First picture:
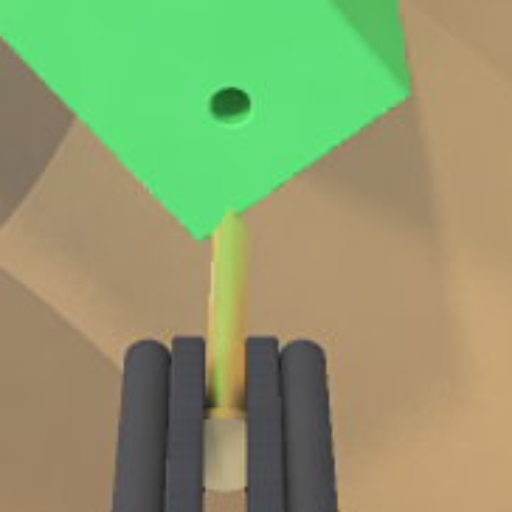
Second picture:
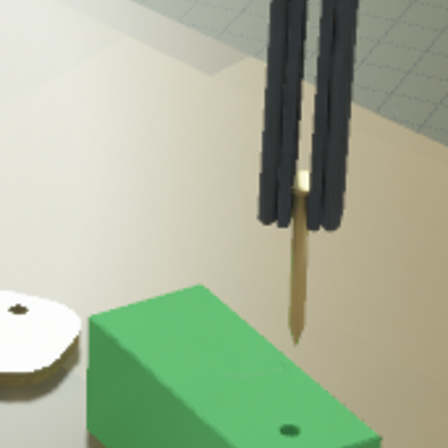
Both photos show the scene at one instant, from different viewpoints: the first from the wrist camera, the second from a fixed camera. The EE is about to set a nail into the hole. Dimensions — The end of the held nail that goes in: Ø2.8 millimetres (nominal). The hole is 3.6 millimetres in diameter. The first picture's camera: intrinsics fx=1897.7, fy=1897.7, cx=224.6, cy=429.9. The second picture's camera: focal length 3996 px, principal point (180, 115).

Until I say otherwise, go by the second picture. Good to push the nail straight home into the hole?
Yes. It's lined up and straight, so push it straight in.
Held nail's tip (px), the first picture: (231, 210)
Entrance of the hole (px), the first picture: (231, 107)
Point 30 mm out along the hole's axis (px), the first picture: (227, 296)
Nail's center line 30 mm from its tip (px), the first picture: (224, 437)
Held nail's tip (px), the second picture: (295, 345)
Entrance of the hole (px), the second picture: (290, 430)
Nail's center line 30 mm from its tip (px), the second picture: (301, 190)
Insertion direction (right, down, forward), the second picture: [-0.03, 0.88, 0.47]
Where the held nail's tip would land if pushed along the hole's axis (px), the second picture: (291, 431)
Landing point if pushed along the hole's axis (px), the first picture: (233, 110)
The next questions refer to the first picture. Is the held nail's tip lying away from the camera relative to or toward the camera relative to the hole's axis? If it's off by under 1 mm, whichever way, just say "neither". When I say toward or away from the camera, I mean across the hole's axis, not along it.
neither
